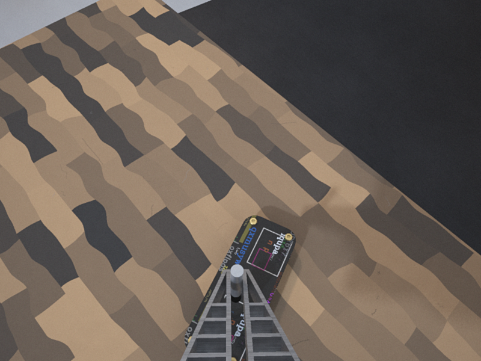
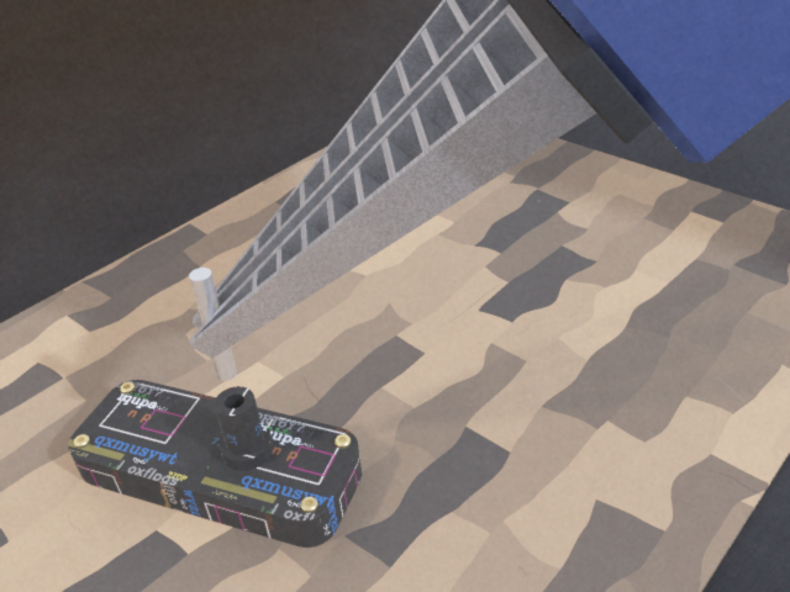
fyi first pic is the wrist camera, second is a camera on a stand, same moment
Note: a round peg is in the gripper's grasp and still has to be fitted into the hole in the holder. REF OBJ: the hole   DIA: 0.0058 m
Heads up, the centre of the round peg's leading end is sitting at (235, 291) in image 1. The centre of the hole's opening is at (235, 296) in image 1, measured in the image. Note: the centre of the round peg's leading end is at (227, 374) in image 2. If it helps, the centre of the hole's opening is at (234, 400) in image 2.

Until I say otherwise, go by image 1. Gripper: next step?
It's lined up and straight, so guide it straight in.
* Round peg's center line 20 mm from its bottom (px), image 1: (236, 280)
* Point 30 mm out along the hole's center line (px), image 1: (236, 280)
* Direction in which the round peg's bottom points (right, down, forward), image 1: [-0.02, 0.50, 0.87]
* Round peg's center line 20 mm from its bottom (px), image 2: (212, 318)
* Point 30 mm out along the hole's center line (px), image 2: (212, 320)
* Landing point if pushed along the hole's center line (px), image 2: (234, 400)
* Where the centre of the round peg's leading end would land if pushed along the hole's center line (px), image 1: (235, 296)
